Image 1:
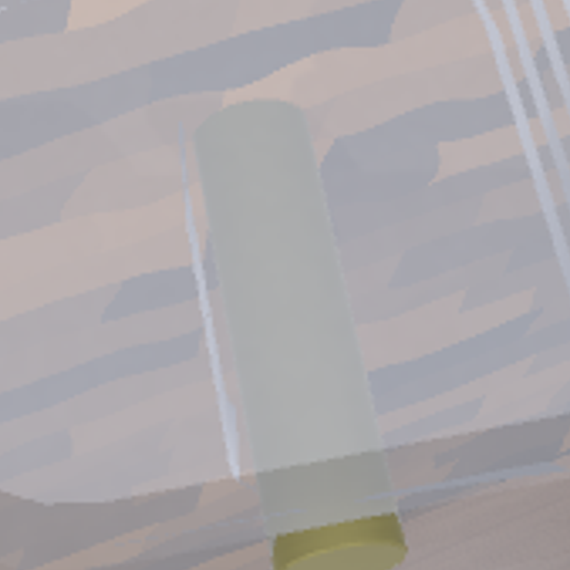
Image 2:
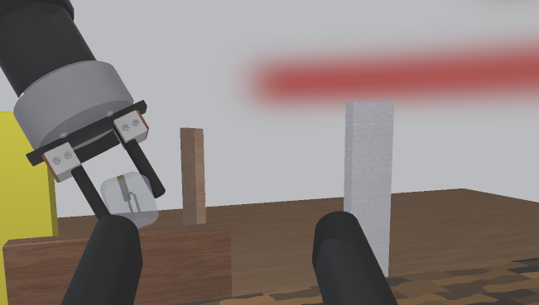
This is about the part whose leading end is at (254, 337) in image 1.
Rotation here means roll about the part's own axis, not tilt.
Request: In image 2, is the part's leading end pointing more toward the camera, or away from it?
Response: toward

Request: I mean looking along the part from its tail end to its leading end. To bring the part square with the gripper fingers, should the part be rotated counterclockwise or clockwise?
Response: clockwise

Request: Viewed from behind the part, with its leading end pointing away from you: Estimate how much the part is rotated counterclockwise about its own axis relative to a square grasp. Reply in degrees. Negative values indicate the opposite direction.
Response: 10

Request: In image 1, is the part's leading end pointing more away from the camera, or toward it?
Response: away

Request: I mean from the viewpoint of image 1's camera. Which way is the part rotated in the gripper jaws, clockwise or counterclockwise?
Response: counterclockwise
